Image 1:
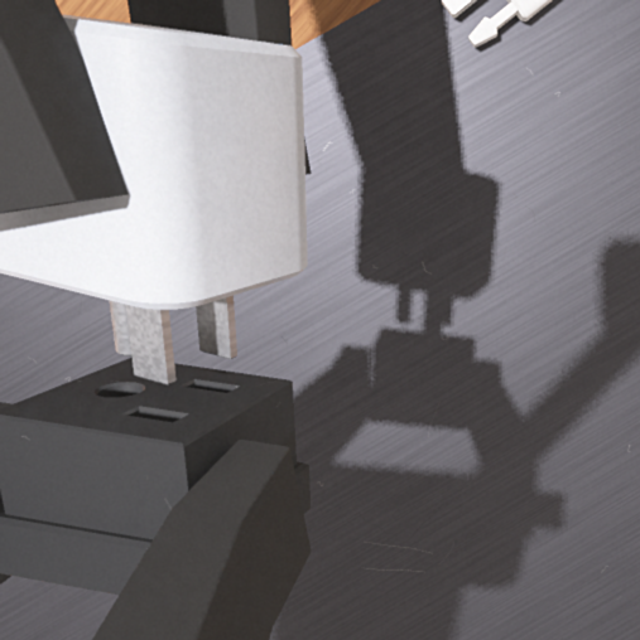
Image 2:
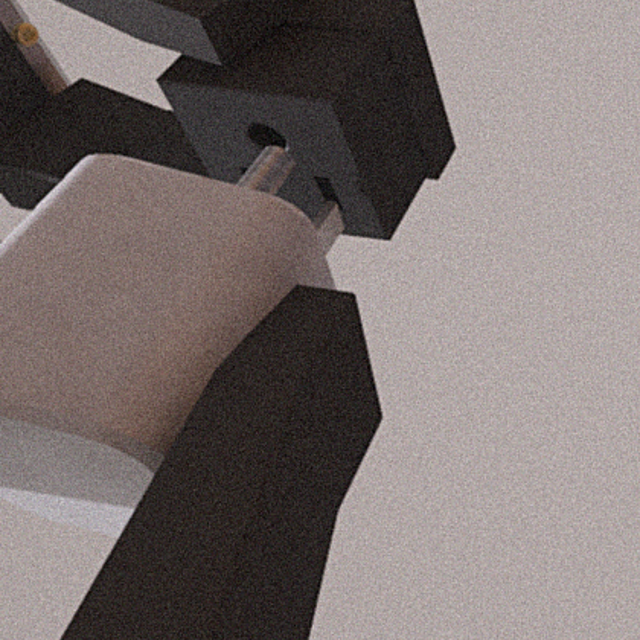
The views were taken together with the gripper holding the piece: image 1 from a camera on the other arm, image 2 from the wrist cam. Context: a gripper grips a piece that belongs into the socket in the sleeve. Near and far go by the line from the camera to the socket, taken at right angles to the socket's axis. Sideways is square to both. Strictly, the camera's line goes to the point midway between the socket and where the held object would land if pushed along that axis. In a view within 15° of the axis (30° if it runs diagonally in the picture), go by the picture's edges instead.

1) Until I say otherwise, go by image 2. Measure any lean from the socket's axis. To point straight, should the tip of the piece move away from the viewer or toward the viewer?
away

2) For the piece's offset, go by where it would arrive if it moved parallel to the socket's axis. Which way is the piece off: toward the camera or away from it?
Toward the camera, 4.3 mm.

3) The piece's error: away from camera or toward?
Toward the camera.

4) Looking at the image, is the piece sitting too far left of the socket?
No

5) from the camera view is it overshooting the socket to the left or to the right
to the right

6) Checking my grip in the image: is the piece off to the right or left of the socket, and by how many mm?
Right, 2.5 mm

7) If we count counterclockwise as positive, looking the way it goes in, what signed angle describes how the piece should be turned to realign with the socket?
9°

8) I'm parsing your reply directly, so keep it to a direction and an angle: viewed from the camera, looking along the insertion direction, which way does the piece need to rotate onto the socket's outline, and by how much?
counterclockwise 9°
